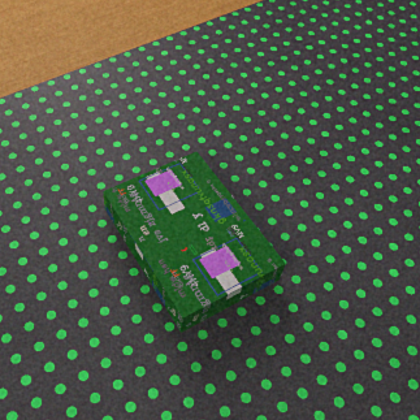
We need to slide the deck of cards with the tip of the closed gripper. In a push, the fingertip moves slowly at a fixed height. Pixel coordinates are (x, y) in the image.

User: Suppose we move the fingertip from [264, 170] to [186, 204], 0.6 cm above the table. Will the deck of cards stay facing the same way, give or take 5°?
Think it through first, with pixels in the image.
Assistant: In the image, it goes mostly left.
The center of mass is at [189, 234].
The push's line passes above the center of mass.
Pushing left, above the center of mass, turns it counterclockwise.
Answer: No
